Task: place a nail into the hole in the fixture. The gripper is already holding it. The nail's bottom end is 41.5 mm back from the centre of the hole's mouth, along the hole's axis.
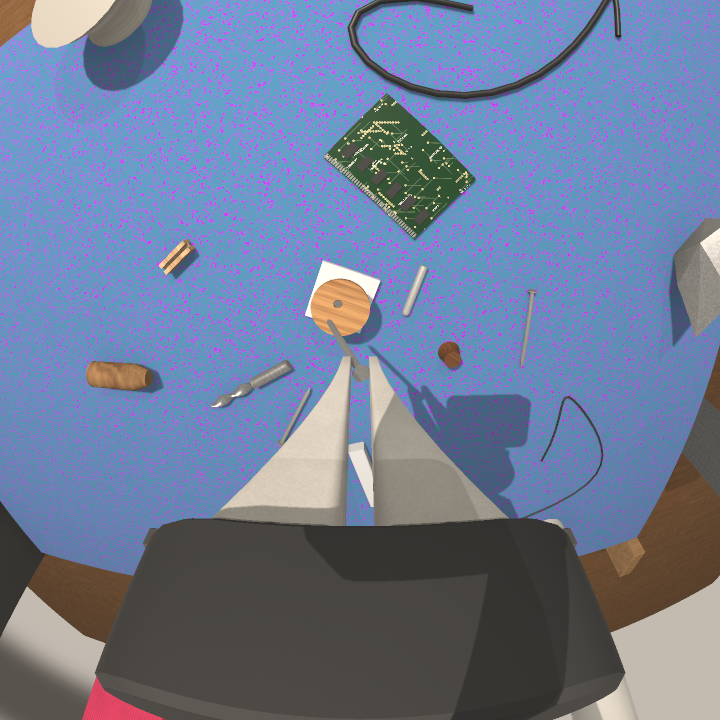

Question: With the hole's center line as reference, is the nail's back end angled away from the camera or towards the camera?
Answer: towards
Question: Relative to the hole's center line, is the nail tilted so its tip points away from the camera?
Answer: yes
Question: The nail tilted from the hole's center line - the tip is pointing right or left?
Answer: left
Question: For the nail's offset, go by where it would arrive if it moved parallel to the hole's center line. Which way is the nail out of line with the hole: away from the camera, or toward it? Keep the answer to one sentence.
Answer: It is out of line toward the camera.
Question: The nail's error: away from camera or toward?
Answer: Toward the camera.
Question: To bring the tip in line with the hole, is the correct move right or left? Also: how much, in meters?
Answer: right, 0.004 m
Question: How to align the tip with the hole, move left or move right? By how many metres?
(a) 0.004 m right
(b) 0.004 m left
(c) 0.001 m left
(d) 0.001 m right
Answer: a
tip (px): [327, 319]
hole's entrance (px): [337, 304]
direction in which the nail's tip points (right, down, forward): [-0.28, -0.42, 0.86]
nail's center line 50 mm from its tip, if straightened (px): [319, 357]
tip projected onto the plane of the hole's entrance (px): [332, 298]
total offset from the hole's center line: 0.006 m
